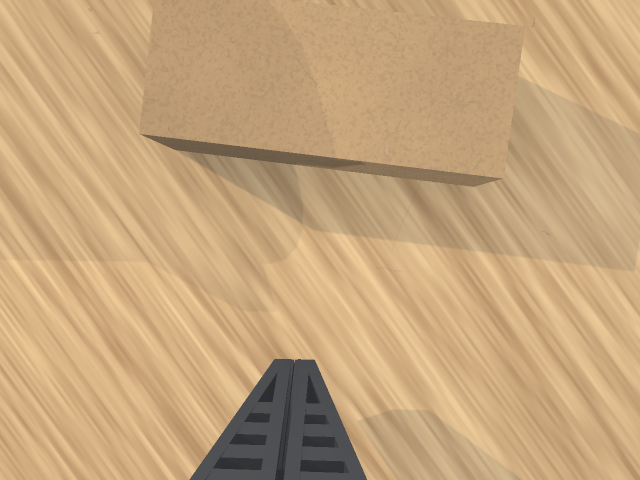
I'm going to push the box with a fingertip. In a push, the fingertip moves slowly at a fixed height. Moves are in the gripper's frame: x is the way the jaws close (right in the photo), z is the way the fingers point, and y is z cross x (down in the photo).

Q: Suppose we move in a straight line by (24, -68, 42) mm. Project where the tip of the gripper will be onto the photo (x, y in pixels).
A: (403, 28)

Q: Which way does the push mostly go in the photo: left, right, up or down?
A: up

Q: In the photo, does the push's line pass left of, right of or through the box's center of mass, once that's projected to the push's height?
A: Right of it

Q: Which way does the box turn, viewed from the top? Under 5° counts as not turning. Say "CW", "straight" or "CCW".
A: CCW

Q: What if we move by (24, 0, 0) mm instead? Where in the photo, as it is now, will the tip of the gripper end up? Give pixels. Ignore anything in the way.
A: (398, 377)
